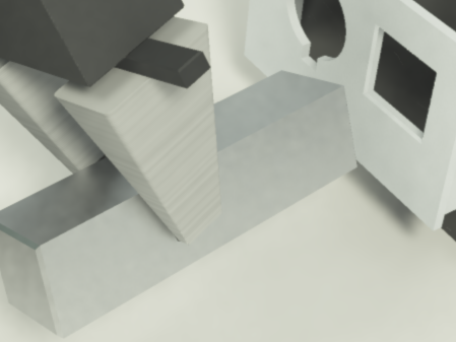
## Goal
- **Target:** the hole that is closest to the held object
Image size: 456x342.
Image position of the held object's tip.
[321, 116]
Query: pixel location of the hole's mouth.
[398, 83]
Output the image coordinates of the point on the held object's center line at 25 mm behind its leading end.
[268, 144]
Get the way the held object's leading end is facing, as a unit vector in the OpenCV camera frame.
[0.79, -0.33, 0.52]
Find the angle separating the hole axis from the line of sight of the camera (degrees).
54
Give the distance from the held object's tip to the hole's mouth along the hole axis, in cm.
3.45
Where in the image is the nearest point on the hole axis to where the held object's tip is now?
[321, 113]
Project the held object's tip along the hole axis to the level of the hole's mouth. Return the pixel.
[398, 86]
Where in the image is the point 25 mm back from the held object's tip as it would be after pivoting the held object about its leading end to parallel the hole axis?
[261, 139]
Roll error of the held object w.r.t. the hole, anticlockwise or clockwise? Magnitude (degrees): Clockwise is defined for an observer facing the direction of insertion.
22° anticlockwise
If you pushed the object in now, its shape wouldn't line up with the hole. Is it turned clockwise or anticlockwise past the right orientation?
It's turned anticlockwise past it.
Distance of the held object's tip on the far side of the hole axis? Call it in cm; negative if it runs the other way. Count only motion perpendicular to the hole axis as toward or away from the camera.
0.08
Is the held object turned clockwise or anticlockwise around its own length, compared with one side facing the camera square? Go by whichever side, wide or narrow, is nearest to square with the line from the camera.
Clockwise
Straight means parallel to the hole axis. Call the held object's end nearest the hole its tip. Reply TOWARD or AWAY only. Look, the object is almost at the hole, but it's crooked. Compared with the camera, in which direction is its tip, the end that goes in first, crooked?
AWAY
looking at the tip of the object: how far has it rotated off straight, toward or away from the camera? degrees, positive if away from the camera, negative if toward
+5°
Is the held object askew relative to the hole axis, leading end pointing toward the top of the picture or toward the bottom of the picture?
Up
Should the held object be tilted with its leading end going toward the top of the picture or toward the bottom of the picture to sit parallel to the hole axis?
Down
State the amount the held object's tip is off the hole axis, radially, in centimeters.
0.11
